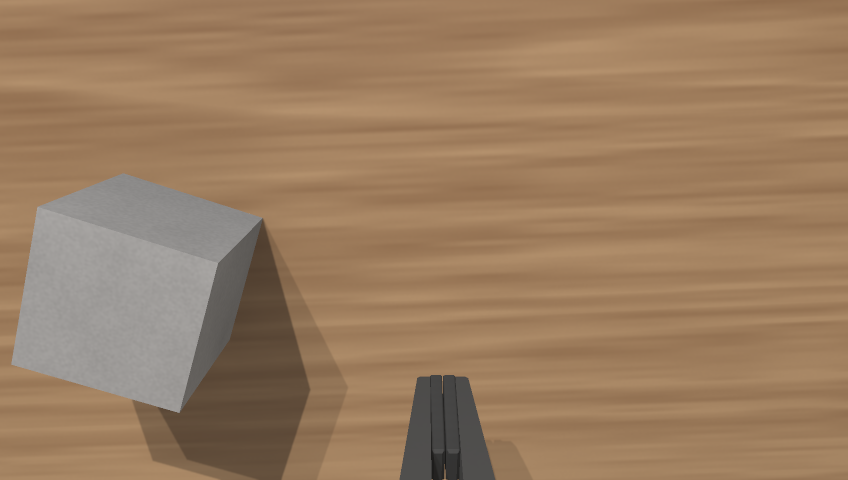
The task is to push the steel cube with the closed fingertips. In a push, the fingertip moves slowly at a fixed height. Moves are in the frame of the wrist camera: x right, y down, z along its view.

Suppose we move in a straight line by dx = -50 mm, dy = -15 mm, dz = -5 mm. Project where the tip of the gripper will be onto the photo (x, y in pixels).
[180, 312]

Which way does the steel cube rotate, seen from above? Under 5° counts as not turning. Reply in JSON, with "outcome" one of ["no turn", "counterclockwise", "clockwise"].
{"outcome": "no turn"}

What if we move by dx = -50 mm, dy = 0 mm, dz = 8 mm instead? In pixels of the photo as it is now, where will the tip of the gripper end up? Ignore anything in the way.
[203, 379]

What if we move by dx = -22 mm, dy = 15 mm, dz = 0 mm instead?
[330, 465]

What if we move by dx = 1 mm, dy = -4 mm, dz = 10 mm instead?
[447, 355]

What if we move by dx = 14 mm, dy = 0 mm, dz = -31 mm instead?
[541, 438]
